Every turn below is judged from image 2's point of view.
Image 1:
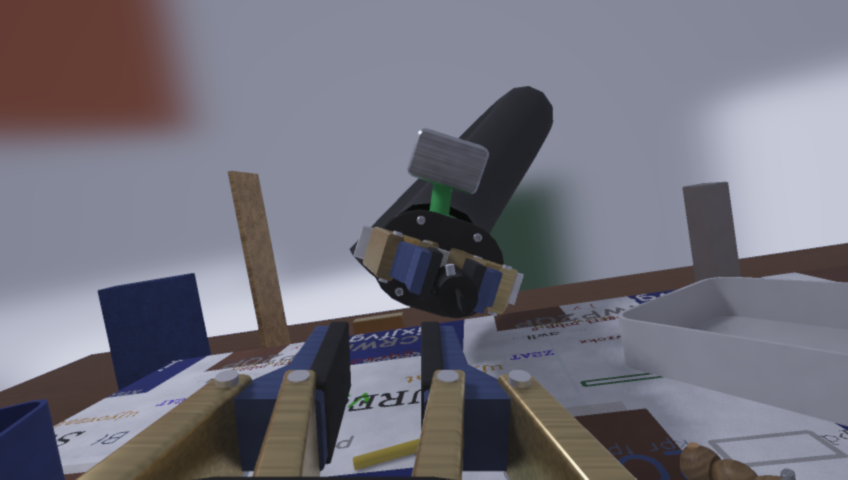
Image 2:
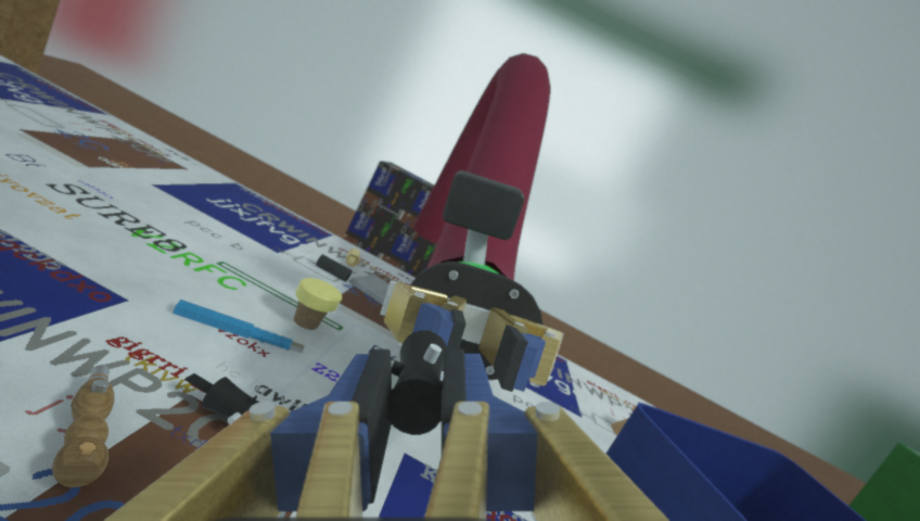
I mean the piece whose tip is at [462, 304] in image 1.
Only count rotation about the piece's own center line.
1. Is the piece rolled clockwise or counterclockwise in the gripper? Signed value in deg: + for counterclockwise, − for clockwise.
-27
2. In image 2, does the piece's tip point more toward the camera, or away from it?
Away
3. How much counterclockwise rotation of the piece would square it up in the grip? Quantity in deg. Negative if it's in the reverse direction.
+27
